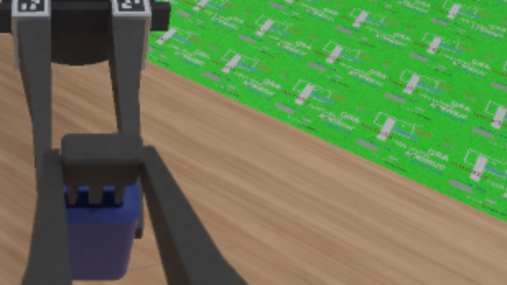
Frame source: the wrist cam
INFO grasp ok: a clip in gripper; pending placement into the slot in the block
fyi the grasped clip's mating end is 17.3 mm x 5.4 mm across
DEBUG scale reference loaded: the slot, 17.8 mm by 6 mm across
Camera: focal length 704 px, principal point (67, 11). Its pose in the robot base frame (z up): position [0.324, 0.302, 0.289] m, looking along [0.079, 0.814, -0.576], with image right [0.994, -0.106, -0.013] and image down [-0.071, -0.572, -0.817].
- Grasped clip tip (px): (94, 195)
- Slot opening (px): (93, 199)
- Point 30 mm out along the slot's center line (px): (98, 149)
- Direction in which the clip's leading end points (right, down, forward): [-0.02, 0.54, 0.84]
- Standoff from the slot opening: 2.5 mm
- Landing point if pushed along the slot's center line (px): (94, 199)
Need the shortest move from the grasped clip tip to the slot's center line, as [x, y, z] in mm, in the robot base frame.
[-0.1, 0.0, 0.0]
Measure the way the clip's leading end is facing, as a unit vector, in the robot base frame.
[0.01, 0.38, -0.93]
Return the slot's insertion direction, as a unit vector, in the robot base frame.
[0.00, 0.25, -0.97]
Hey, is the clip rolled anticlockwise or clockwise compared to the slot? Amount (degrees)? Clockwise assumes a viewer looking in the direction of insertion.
0.4° anticlockwise
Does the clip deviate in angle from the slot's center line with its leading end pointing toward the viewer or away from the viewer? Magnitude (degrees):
7.9° away
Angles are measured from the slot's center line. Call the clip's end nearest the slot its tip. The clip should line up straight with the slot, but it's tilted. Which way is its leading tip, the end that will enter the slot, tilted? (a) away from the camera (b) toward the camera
a
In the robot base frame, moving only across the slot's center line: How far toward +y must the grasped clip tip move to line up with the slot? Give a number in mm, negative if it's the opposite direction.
0.0
